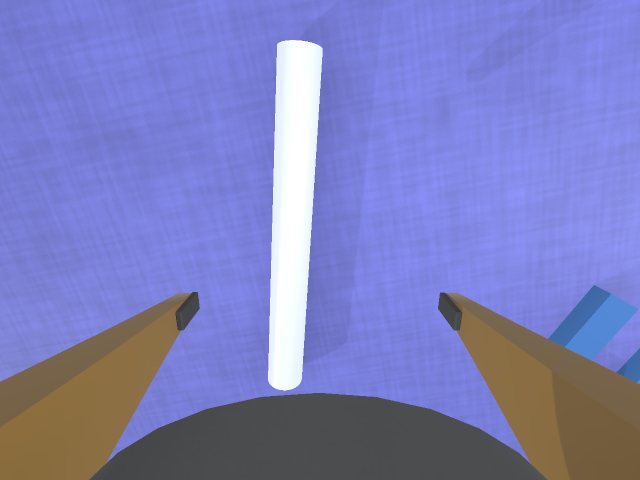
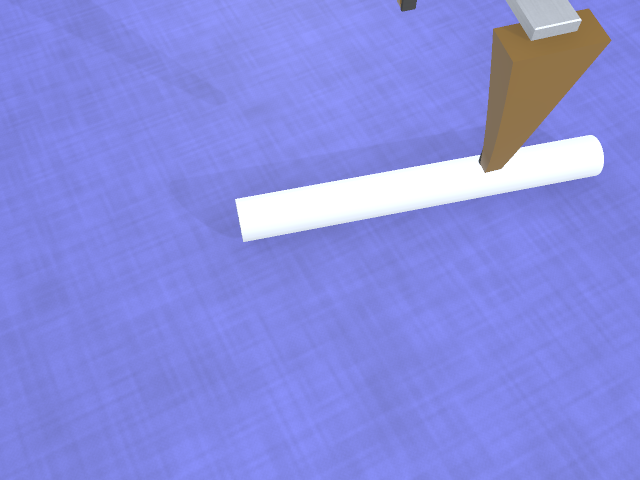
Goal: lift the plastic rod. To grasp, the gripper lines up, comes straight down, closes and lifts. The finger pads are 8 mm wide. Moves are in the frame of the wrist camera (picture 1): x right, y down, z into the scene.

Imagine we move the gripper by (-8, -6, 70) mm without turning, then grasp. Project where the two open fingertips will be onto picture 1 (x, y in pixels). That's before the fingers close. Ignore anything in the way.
(227, 270) and (387, 271)

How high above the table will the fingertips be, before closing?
12 mm

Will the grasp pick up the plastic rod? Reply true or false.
true
